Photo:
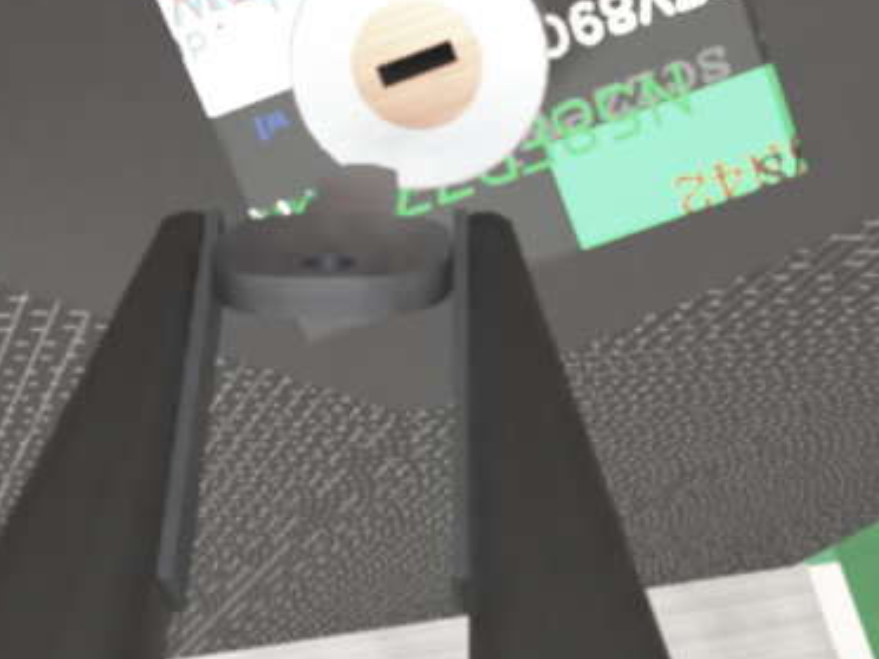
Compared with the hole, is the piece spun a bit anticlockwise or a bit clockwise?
clockwise
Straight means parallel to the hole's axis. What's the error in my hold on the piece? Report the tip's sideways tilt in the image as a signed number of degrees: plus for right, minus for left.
-4.0°
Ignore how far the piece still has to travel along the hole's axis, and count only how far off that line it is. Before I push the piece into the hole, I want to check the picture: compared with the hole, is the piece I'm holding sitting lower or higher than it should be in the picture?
lower
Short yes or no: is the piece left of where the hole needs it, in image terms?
Yes
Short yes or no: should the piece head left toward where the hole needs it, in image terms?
No
